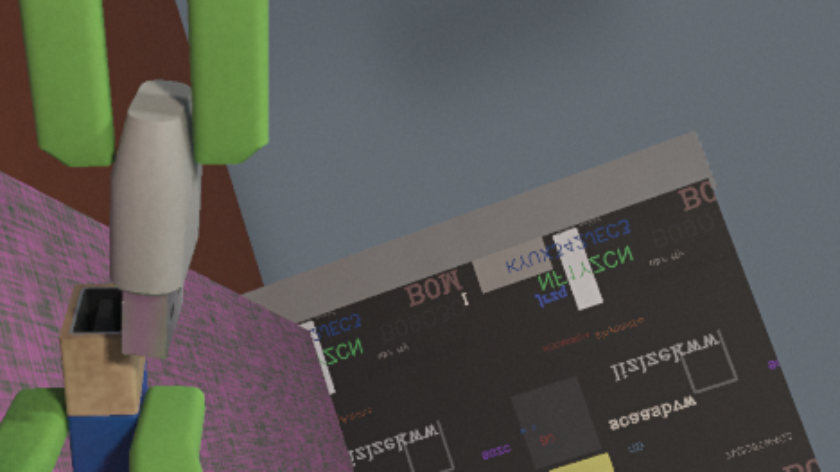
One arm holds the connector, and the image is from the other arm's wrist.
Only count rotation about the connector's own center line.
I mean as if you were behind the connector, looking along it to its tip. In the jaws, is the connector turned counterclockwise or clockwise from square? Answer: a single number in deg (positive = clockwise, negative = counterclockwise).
7
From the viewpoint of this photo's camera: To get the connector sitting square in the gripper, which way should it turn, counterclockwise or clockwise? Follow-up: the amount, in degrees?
7° counterclockwise
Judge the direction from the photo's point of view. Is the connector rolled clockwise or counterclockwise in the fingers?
Clockwise
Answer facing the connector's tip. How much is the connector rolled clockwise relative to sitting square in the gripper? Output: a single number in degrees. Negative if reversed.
-7
